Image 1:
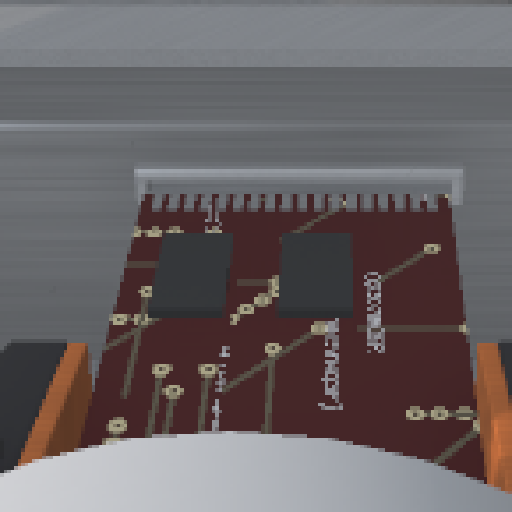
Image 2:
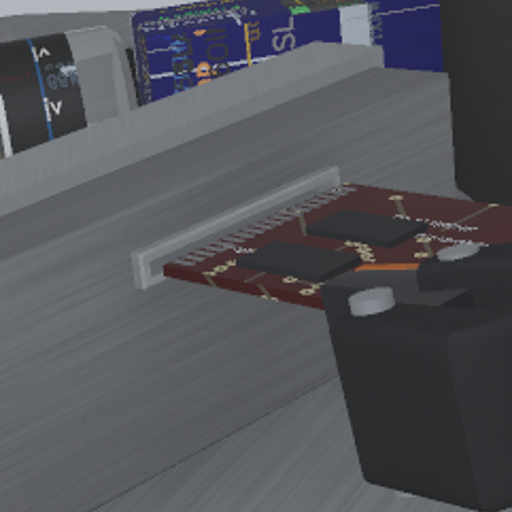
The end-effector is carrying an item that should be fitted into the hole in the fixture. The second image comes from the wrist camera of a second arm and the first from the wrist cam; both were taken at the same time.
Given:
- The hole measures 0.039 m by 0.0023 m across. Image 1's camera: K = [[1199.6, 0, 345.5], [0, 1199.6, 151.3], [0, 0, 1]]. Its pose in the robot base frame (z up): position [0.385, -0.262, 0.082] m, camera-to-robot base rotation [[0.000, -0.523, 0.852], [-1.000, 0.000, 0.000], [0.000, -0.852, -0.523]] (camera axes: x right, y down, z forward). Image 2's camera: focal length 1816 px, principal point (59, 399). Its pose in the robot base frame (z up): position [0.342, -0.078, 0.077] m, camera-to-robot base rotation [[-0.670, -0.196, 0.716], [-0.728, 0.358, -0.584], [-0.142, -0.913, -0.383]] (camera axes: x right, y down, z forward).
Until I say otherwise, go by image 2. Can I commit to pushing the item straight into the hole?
Yes. It's lined up and straight, so push it straight in.
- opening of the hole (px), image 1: (299, 189)
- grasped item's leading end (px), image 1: (296, 197)
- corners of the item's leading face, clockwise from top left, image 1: (144, 192), (448, 192), (447, 203), (145, 203)
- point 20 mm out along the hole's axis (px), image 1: (293, 286)
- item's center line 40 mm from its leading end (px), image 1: (282, 426)
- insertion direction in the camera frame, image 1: [0.00, -0.52, 0.85]
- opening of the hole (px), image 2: (247, 225)
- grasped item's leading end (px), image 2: (257, 227)
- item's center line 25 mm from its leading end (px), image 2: (400, 252)
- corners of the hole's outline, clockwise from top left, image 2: (149, 261), (334, 178), (335, 193), (151, 277)
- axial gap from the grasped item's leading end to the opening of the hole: 2.2 mm
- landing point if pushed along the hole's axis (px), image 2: (245, 225)
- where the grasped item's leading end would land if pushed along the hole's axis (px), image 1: (297, 188)
